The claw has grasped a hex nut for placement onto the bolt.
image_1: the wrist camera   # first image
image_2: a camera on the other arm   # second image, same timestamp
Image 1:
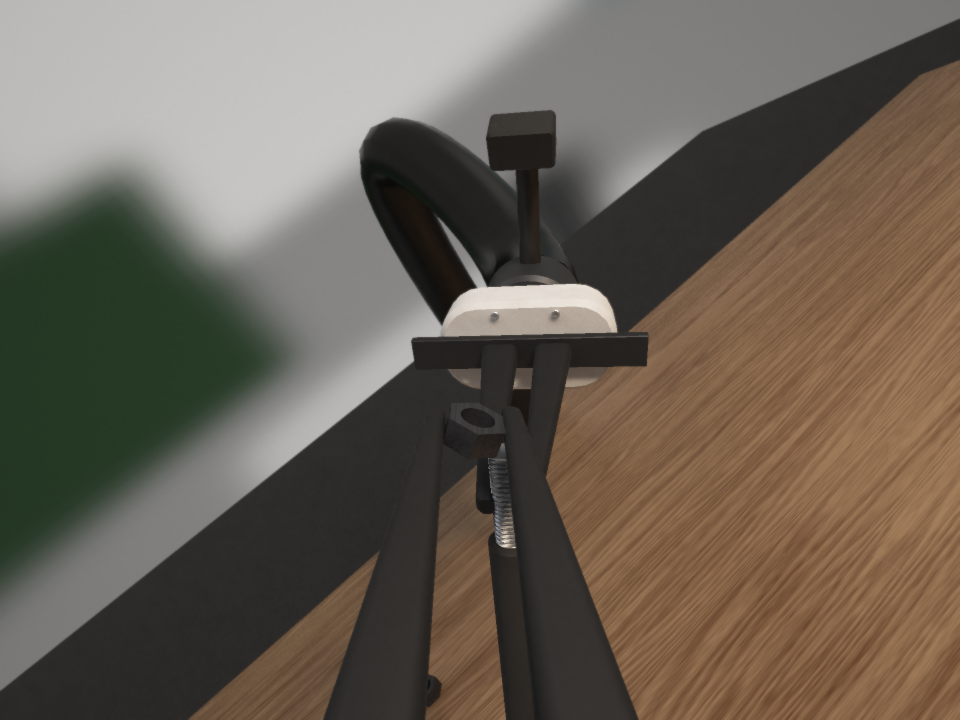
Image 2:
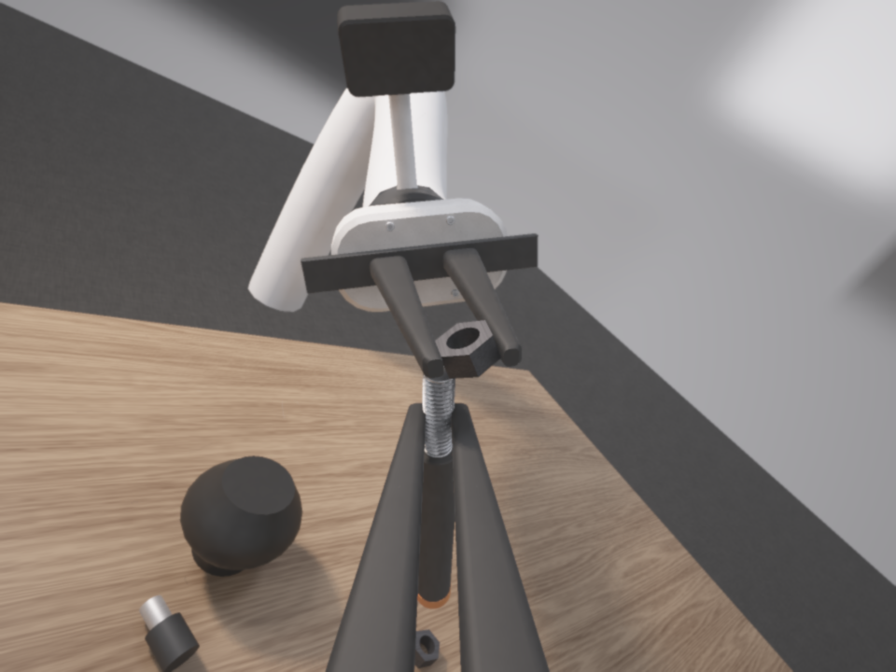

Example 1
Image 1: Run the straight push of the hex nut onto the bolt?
No. Tilt the hex nut's tail end 22 degrees to the left and 4 degrees away from the viewer, pivoting on its leading end. Shift the hex nut 11.6 mm to the right and 0.8 mm toward the viewer. Then guide it straight on.
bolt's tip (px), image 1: [503, 451]
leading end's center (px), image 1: [469, 442]
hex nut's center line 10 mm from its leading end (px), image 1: [477, 418]
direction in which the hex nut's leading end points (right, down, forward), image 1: [-0.29, 0.88, 0.36]
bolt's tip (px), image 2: [439, 371]
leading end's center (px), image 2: [472, 360]
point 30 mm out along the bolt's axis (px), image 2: [441, 297]
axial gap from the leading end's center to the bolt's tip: 4.3 mm
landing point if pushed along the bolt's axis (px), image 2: [471, 370]
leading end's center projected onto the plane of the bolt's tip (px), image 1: [470, 453]
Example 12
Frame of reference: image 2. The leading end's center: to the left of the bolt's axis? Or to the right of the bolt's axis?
right
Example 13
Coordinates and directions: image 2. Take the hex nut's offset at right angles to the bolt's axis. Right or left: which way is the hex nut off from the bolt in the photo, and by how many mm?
Right, 11.5 mm
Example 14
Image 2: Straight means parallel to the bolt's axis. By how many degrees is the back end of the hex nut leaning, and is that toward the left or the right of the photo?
22°, toward the left.
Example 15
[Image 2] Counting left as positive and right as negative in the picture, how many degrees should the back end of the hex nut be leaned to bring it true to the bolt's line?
-22°
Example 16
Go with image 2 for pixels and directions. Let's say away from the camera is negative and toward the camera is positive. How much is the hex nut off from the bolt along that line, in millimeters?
-2.0 mm
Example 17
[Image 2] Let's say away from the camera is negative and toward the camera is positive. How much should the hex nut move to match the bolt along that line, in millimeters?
+2.0 mm
